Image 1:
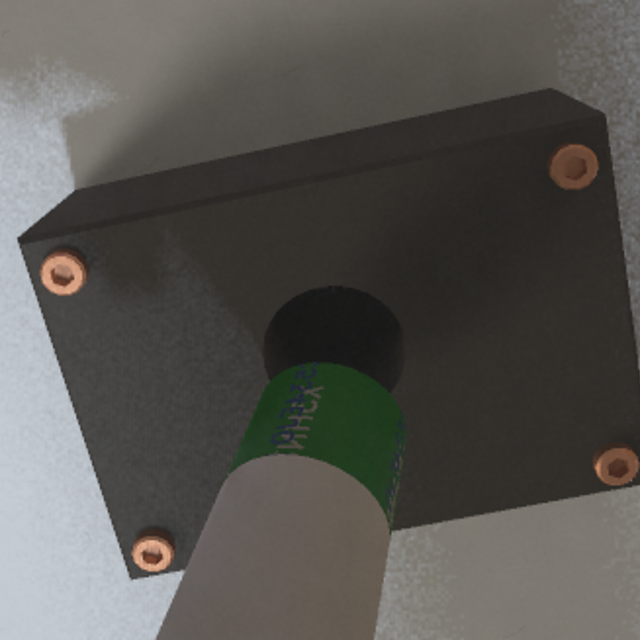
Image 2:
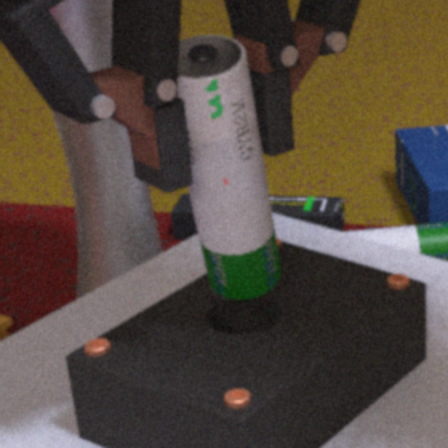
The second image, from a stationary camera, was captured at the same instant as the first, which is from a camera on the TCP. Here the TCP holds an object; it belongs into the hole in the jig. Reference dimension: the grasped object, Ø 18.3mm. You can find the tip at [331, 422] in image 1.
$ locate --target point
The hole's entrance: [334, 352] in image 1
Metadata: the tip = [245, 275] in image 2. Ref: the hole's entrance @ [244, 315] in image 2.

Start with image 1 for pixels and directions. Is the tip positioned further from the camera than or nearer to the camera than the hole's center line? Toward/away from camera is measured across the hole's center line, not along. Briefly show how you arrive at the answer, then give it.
Image 1: tip at [331, 422], hole at [334, 352]
Image 2: tip at [245, 275], hole at [244, 315]
Let g be the gap along the axis, d the offset away from image 1's camera, and s the offset to the right in image 1
s ≈ -0.5 mm
In image 1 it looks 8.2 mm out along the axis: 0.46 g + 0.89 d = 8.2
In image 2 it looks 9.9 mm out along the axis: 0.87 g - 0.39 d + 0.29 s = 9.9
Solving: g = 12.7 mm, d = 2.6 mm
=> further
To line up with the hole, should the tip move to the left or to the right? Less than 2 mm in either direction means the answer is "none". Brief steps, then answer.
Tip at [331, 422], hole at [334, 352]
Gap along the axis ≈ 12.8 mm
Pushed straight in, it lands at [331, 370]
Its miss has a component of 3.6 px to the left
Scale that way ≈ 7.3 px/mm
Offset = 3.6 / 7.3 = 0.5 mm
=> none
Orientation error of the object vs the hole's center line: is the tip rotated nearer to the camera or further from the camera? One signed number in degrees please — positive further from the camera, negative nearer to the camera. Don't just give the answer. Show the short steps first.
Tip at [331, 422]
20 mm back along its center line: [290, 562]
If it were straight, that would be at [332, 540]
The difference has a component of 27.4 px further from the camera
At about 8.79 px/mm, that's 27.4 / 8.79 = 3.1 mm
Its back end leans asin(3.1 / 20) = 9° that way, so its tip points nearer to the camera
=> -9
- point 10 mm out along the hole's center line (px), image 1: [335, 391]
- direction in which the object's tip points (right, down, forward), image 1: [0.21, -0.39, 0.90]
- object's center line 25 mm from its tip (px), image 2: [230, 199]
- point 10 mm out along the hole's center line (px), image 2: [241, 281]
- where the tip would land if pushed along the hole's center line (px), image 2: [249, 319]
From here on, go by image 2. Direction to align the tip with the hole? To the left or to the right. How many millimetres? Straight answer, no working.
1.2 mm left
